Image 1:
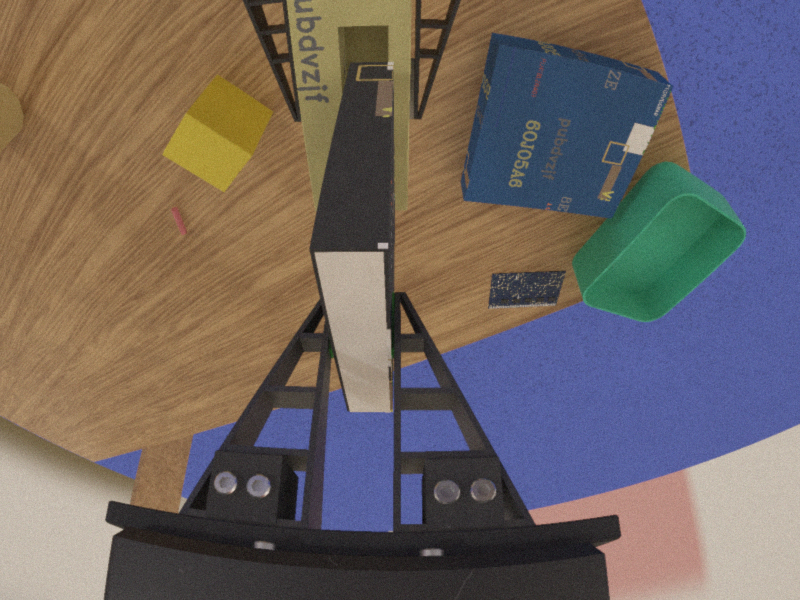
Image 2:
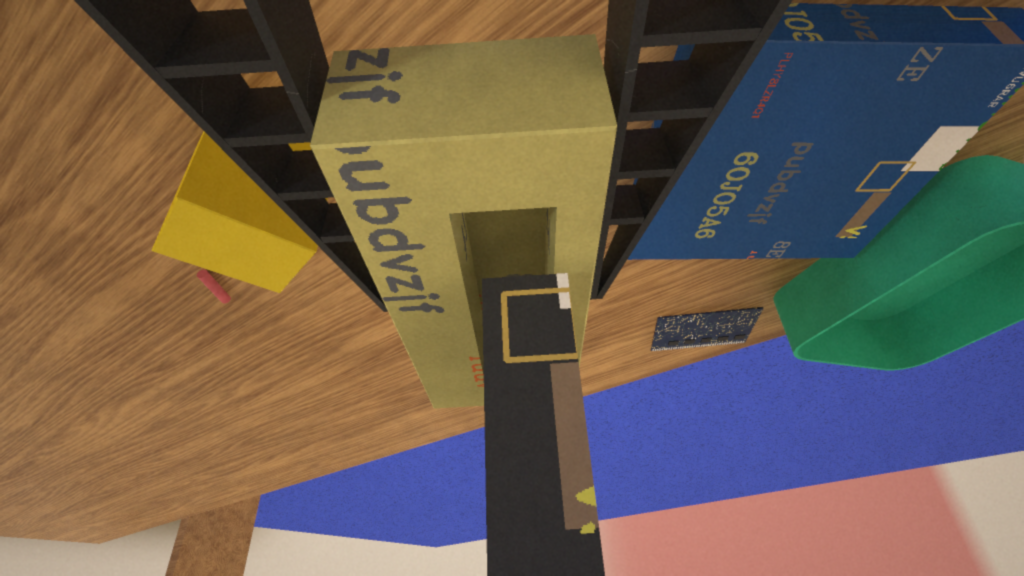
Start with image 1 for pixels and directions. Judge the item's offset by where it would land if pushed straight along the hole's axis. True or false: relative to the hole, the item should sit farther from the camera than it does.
False
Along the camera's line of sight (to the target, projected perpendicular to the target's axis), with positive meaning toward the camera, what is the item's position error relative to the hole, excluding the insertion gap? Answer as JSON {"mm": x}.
{"mm": -12}
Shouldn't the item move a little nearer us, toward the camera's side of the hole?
Yes
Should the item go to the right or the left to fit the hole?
It should go to the left.
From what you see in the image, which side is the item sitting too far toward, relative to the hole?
The right
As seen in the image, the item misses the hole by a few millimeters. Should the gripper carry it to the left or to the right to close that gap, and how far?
To the left, 5 mm
